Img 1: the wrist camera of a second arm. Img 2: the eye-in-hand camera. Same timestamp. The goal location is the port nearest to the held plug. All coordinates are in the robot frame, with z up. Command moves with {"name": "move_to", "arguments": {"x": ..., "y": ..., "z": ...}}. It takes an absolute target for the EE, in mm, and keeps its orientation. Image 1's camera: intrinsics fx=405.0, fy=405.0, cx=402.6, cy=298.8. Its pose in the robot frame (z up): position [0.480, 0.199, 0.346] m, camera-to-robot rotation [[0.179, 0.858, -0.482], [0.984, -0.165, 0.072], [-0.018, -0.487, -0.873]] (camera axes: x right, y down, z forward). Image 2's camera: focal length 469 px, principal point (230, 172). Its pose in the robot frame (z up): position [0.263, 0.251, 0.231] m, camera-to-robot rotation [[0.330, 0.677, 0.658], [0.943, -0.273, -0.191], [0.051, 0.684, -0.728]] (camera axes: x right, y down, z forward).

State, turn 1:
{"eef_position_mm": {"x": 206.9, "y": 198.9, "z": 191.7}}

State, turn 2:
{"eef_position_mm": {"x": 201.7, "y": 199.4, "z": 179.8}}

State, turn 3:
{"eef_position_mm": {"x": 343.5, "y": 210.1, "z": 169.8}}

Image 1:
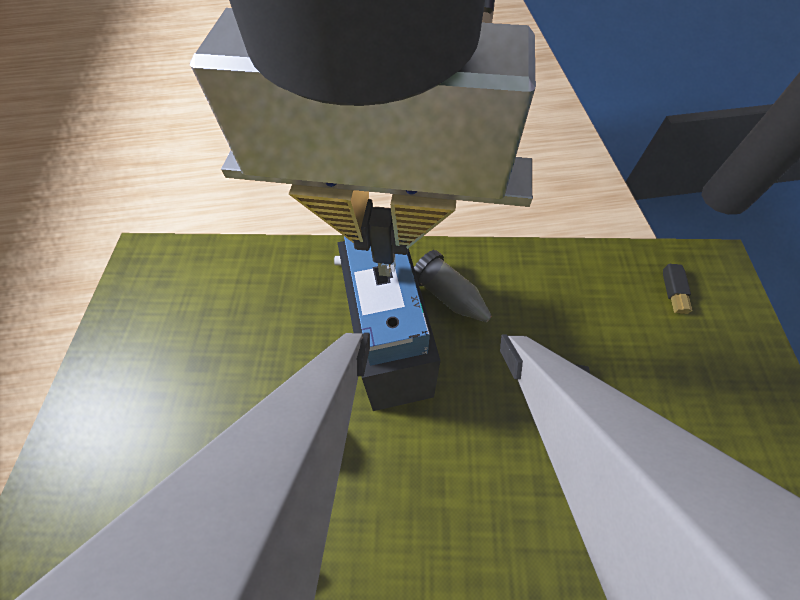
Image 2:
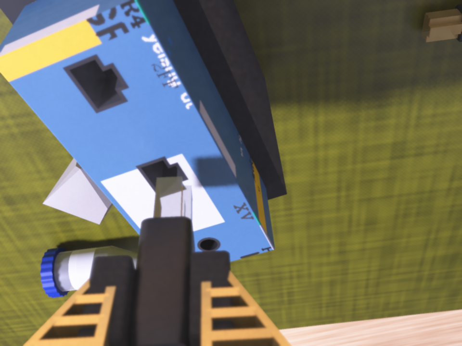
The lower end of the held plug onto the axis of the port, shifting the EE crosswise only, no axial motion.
{"name": "move_to", "arguments": {"x": 343.5, "y": 206.8, "z": 169.8}}
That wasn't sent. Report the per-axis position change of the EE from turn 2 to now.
{"x": 141.8, "y": 10.7, "z": -10.0}
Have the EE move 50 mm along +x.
{"name": "move_to", "arguments": {"x": 393.5, "y": 210.1, "z": 169.8}}
